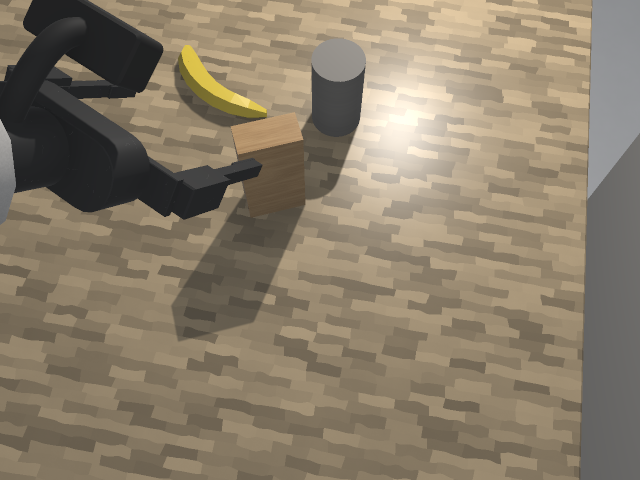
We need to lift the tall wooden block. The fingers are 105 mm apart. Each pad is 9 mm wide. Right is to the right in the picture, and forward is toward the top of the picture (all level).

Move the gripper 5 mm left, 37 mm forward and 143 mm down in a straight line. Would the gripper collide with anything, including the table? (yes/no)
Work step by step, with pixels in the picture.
Path of the gripper's tip: [192, 126] to [216, 180]
Height above the table: 206 mm to 63 mm
Nothing is in the way.
Answer: no
